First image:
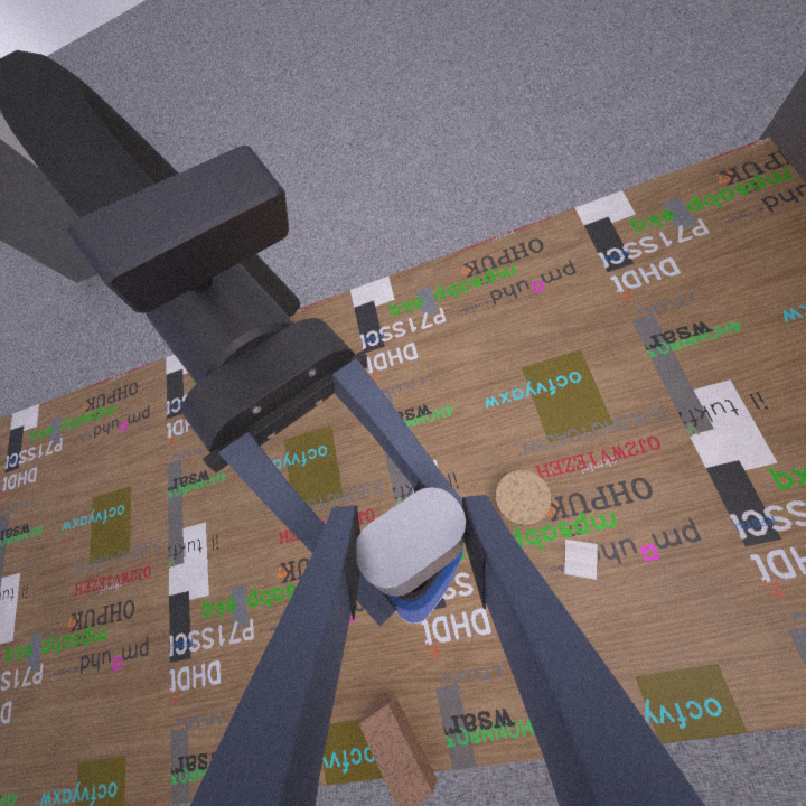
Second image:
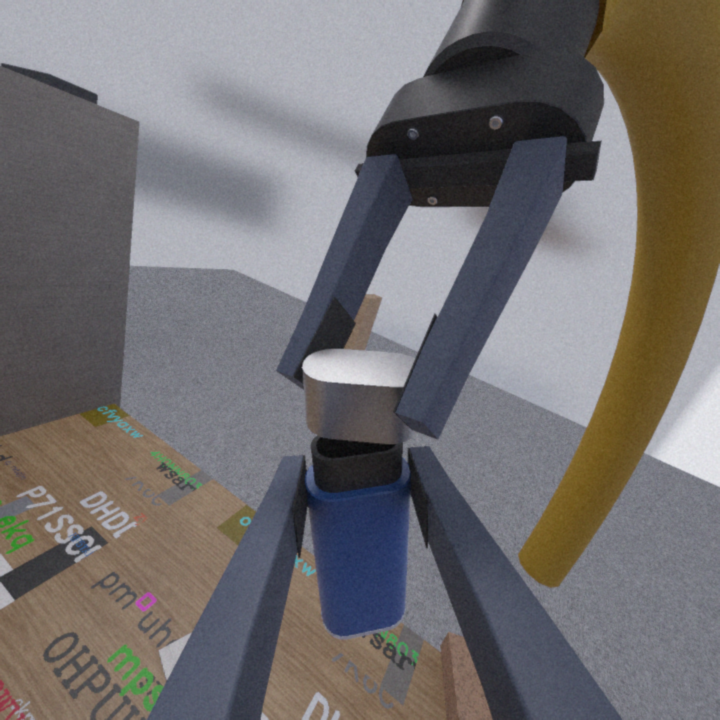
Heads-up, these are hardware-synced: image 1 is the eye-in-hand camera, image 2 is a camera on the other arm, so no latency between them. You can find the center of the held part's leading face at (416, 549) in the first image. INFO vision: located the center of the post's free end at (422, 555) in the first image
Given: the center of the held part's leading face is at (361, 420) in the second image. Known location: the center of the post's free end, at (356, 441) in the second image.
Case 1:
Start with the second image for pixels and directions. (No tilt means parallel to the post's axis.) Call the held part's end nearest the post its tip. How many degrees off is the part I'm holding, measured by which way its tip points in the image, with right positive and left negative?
-3°
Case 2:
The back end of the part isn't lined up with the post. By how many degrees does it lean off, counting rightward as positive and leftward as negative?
+3°
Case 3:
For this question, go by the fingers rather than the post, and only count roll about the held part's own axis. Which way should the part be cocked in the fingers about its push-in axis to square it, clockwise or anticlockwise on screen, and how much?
clockwise, 29°
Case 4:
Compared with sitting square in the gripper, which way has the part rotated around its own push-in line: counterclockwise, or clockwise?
It has rotated counterclockwise, by 29 degrees.
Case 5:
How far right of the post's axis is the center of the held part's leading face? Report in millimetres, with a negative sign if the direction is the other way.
2.1
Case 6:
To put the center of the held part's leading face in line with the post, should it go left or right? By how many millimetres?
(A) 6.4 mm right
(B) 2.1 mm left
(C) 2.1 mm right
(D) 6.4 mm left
B
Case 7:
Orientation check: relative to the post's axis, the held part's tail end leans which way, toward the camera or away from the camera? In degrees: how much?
Toward, 3 degrees
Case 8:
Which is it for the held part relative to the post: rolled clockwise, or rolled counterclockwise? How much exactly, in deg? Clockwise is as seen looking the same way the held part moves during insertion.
Clockwise, 16 degrees
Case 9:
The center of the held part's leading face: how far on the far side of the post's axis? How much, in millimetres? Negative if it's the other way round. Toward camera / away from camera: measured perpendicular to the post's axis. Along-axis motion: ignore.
-1.9
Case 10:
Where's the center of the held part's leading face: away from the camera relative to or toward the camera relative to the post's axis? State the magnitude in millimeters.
Toward, 1.9 mm
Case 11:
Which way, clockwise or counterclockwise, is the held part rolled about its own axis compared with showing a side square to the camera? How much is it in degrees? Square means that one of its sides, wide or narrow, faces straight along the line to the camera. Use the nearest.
Clockwise, 4 degrees
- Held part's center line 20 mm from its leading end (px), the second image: (363, 375)
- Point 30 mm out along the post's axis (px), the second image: (354, 375)
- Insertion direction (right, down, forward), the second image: [0.04, 0.91, 0.42]
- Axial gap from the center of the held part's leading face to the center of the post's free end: 11.2 mm
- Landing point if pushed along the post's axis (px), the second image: (362, 444)
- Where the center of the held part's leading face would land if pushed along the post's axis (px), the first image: (416, 554)
